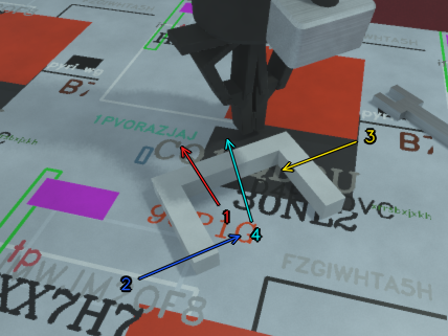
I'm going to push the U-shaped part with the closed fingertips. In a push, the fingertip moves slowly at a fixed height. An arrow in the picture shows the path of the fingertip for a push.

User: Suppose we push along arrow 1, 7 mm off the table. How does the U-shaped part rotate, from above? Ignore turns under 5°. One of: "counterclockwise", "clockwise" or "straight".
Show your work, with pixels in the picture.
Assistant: The push goes from [218, 204] to [182, 147].
In the picture, it goes mostly up.
The center of mass is at [240, 185].
The push's line passes left of the center of mass.
Pushing up, left of the center of mass, turns it clockwise.
Answer: clockwise
